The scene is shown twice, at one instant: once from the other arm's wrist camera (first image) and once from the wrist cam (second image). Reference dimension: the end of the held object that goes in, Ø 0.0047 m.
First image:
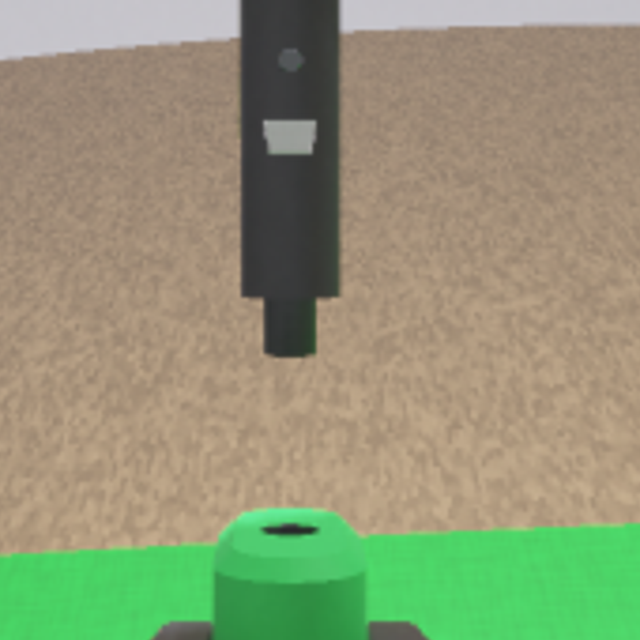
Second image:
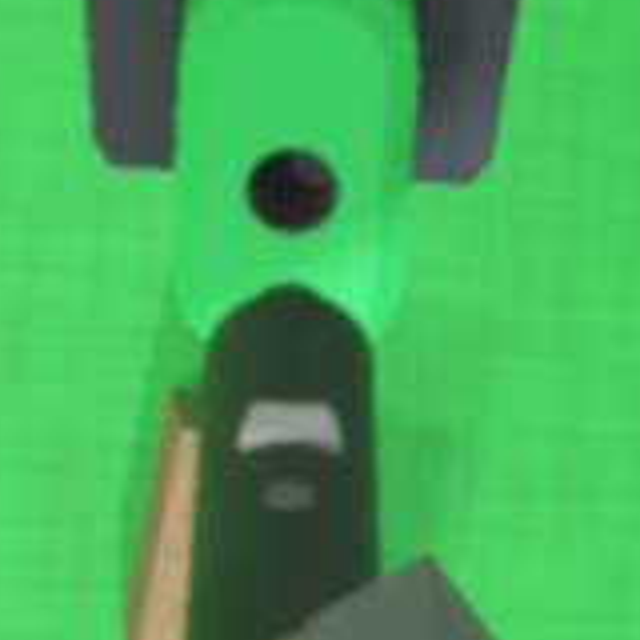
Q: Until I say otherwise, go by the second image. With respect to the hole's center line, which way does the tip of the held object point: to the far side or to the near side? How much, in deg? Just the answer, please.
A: 0°
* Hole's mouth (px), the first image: (290, 529)
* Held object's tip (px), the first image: (290, 355)
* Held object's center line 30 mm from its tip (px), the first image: (290, 19)
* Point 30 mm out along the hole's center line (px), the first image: (290, 196)
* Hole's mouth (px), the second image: (292, 191)
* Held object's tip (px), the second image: (289, 319)
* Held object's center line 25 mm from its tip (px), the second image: (284, 574)
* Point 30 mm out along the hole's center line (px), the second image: (287, 454)
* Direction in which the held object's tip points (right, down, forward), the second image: [0.00, -0.32, 0.95]
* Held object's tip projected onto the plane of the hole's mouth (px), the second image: (292, 191)
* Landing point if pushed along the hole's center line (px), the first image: (290, 529)
